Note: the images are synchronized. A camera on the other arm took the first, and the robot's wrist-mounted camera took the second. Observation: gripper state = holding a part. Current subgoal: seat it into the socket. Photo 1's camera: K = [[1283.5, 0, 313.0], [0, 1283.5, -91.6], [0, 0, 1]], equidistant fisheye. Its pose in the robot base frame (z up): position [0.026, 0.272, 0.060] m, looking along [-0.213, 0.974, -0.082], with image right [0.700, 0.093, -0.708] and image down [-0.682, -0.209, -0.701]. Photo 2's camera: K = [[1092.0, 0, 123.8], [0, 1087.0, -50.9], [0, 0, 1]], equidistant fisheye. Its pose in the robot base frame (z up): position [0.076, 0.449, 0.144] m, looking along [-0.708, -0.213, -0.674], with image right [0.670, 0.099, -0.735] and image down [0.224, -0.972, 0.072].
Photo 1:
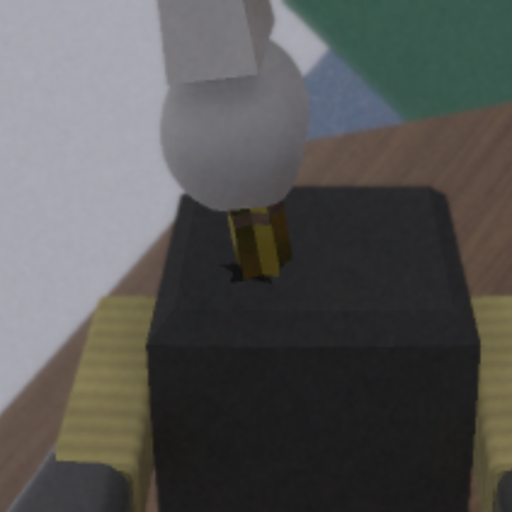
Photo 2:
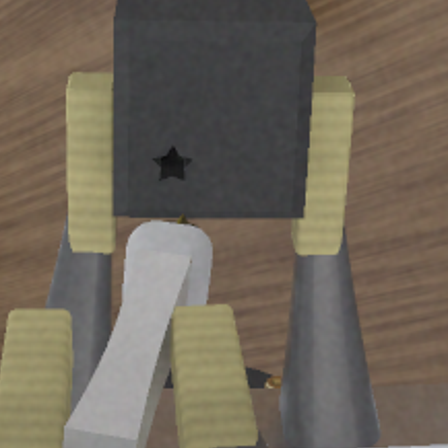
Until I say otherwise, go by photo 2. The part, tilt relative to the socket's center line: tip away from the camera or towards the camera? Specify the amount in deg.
0°

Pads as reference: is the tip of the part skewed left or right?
right

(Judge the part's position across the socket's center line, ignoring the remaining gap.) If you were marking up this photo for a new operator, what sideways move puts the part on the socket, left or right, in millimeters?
Left, 1.3 mm

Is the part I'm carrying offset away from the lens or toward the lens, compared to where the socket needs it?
It's offset away from the lens.

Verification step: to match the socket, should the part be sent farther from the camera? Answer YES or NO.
NO

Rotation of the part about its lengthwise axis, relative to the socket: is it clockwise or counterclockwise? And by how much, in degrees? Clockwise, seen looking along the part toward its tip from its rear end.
clockwise, 4°

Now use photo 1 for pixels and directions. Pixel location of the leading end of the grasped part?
[264, 266]

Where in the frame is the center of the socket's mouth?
[251, 270]

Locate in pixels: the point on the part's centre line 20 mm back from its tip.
[225, 60]

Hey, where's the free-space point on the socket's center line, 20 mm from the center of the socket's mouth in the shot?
[248, 77]

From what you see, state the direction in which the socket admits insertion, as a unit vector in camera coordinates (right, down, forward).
[0.00, 0.98, 0.21]

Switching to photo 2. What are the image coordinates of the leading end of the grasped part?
[181, 228]

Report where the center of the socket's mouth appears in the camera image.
[172, 165]

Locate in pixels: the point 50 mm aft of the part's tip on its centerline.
[117, 422]

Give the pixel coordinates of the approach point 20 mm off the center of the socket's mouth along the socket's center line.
[172, 222]

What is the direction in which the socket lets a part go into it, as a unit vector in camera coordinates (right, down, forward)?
[0.04, -0.21, 0.98]

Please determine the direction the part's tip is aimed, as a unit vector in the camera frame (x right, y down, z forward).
[0.19, -0.21, 0.96]

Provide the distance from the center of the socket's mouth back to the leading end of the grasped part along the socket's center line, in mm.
4.9 mm

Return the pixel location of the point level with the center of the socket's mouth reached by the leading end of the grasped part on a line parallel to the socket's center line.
[181, 214]

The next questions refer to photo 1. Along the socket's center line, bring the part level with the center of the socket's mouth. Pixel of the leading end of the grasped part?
[265, 313]

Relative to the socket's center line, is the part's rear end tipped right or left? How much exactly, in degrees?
left, 9°

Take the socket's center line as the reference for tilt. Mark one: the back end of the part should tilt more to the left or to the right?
right
